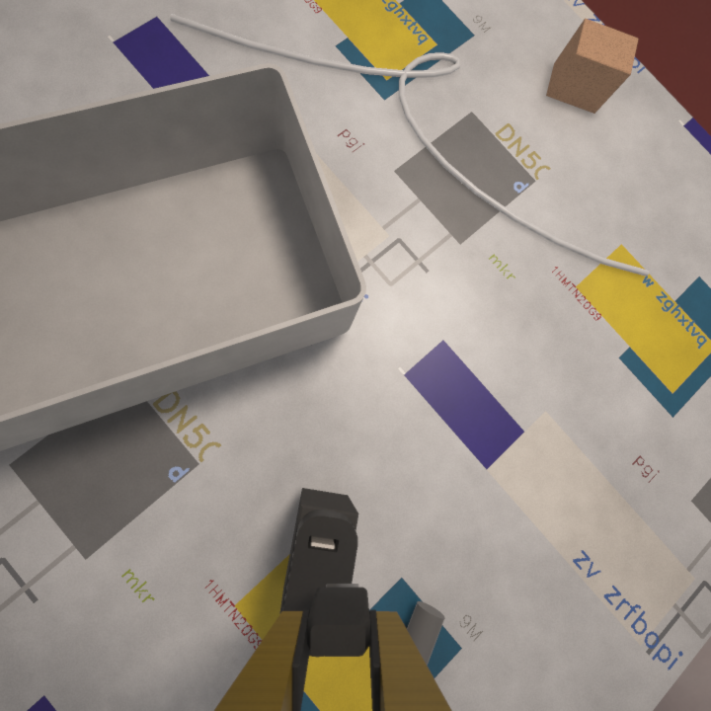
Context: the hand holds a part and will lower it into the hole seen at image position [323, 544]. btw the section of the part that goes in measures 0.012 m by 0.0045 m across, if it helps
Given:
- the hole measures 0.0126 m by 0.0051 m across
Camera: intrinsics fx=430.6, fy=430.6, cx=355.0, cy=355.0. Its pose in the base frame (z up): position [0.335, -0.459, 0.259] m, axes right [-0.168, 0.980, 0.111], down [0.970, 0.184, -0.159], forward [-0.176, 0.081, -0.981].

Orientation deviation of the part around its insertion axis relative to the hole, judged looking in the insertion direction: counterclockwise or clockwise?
counterclockwise
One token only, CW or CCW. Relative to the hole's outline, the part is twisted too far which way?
CCW
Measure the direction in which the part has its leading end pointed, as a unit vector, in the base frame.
[0.04, 0.12, -0.99]
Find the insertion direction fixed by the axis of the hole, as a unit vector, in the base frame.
[0.00, 0.00, -1.00]
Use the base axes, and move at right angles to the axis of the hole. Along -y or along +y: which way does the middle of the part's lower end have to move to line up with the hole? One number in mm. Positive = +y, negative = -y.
-8.0
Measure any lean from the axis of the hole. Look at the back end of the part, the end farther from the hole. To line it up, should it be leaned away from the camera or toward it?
Away
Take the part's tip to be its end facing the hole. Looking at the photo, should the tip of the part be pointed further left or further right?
It should be pointed further left.
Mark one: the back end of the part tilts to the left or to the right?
left
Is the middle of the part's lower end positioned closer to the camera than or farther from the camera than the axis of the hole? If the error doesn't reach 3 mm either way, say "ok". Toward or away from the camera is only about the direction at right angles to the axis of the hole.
Farther
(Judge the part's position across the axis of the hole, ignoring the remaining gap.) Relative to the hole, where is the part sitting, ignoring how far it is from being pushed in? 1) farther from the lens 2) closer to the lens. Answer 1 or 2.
1
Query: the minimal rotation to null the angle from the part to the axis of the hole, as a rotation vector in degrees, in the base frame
[-7, 3, 0]
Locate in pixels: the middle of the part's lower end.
(342, 590)
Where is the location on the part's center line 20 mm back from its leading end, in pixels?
(340, 609)
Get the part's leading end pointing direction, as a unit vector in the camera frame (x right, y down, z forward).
[0.00, 0.22, 0.97]
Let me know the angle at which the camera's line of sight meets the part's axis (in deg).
16
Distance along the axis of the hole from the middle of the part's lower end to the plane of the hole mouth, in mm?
Can't tell exactly when looking along the axis: roughly 4 to 24 mm. A side view would settle it.
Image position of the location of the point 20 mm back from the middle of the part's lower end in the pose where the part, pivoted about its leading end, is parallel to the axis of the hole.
(347, 613)
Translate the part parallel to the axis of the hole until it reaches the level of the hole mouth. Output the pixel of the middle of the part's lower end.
(338, 570)
